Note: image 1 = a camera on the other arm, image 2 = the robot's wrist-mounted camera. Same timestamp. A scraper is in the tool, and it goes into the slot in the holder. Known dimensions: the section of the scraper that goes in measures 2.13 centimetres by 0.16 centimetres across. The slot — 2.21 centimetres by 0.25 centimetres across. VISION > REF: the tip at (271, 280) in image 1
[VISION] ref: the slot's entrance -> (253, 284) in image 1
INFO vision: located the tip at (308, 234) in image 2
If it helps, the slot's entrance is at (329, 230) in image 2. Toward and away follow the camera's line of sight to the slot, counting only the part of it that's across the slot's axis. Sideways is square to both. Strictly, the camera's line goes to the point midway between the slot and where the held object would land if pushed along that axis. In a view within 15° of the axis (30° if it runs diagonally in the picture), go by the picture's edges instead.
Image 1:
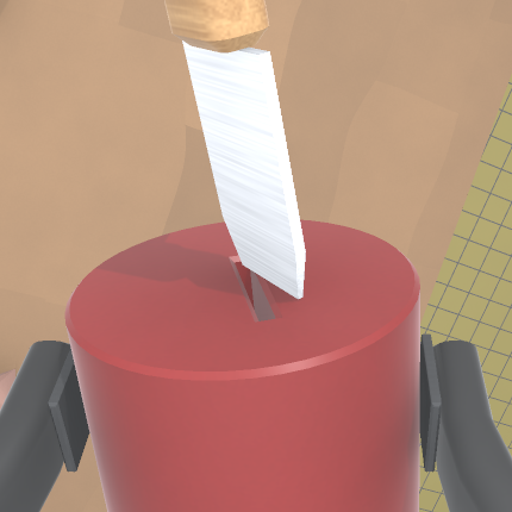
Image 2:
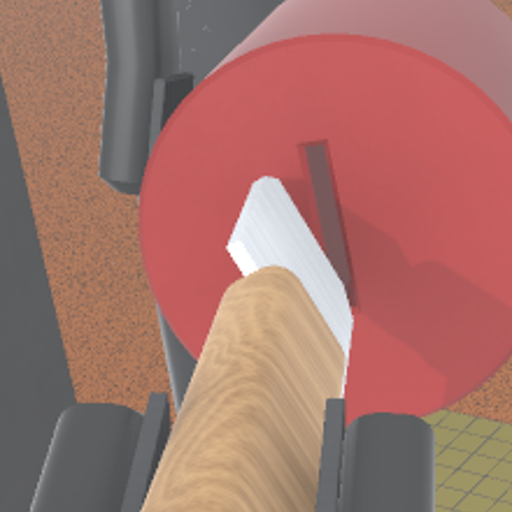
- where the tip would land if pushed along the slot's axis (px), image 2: (308, 233)
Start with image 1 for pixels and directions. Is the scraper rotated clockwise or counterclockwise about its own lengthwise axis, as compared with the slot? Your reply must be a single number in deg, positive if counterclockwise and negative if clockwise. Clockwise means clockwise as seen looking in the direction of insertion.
19.7
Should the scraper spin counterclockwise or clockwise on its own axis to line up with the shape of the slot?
clockwise
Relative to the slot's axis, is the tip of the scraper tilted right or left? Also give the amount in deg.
5.9° right
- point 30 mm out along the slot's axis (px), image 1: (233, 84)
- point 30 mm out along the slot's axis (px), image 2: (286, 316)
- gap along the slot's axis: 0.3 mm
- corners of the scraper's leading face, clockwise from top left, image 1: (242, 264), (247, 262), (302, 297), (298, 299)
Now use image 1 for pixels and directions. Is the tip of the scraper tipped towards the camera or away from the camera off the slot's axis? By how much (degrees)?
2.3° away
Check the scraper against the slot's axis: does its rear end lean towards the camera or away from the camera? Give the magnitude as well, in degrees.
2.3° towards
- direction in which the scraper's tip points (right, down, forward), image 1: [0.14, 0.86, 0.49]
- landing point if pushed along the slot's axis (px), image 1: (271, 281)
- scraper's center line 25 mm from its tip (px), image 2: (293, 296)
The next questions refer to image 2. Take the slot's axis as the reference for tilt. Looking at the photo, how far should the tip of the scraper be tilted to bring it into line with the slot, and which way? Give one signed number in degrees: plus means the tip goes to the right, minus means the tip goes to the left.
4.1°
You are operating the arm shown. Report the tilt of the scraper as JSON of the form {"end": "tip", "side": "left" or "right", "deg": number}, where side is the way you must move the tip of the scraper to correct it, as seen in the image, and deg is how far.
{"end": "tip", "side": "right", "deg": 4.1}
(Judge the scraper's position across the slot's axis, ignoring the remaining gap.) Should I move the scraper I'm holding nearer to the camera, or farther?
I should move it nearer.
